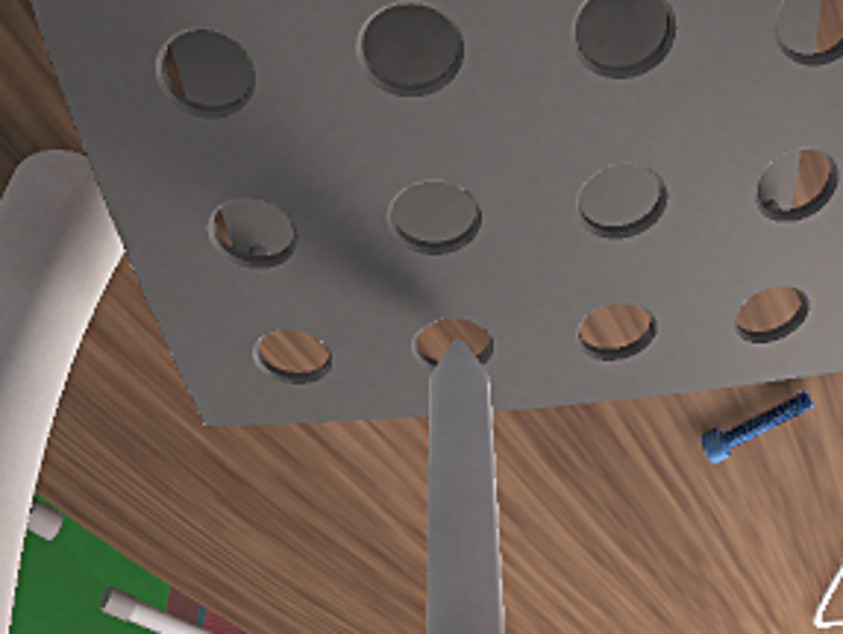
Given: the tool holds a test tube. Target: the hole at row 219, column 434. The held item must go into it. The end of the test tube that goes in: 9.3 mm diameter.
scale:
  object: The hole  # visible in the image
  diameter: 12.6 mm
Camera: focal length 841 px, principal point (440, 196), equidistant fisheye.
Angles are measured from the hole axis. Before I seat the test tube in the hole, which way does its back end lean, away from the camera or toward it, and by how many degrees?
Toward the camera, by 3 degrees.
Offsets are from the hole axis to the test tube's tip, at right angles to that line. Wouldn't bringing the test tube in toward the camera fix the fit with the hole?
Yes
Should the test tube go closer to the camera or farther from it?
Closer
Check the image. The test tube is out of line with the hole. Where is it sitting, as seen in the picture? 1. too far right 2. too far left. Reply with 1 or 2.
1
